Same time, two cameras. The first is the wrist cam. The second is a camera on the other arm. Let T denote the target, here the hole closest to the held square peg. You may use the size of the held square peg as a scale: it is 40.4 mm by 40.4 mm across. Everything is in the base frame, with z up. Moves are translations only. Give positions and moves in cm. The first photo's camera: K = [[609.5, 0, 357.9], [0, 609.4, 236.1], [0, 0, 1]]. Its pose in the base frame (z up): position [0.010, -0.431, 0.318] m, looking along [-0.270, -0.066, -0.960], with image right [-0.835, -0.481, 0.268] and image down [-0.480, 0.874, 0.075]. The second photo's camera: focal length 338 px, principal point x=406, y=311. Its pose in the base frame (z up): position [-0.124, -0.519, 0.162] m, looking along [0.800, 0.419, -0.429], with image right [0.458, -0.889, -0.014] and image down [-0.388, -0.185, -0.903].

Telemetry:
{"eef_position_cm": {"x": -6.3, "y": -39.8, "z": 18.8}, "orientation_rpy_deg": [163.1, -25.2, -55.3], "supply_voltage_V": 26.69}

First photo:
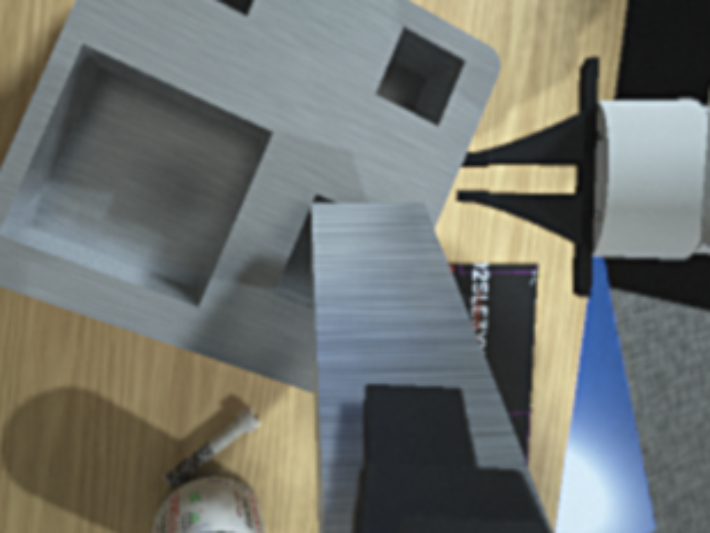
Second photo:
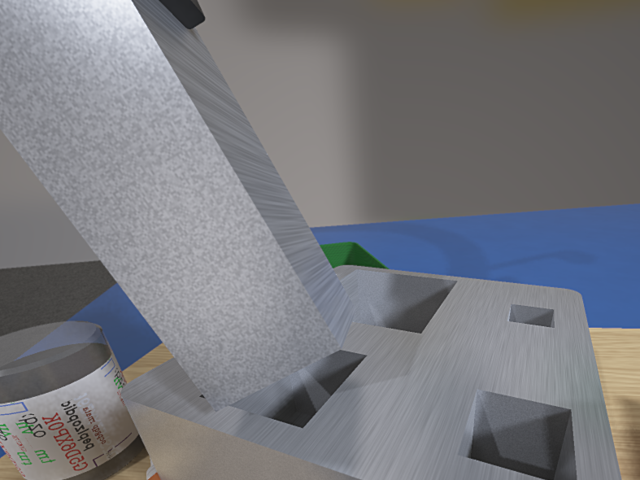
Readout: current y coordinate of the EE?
-39.8
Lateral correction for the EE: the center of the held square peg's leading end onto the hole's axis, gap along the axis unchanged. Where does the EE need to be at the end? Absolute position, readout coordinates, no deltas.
{"x": -6.1, "y": -39.0, "z": 18.8}
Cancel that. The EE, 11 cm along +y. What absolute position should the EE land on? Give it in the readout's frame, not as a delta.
{"x": -6.3, "y": -28.8, "z": 18.8}
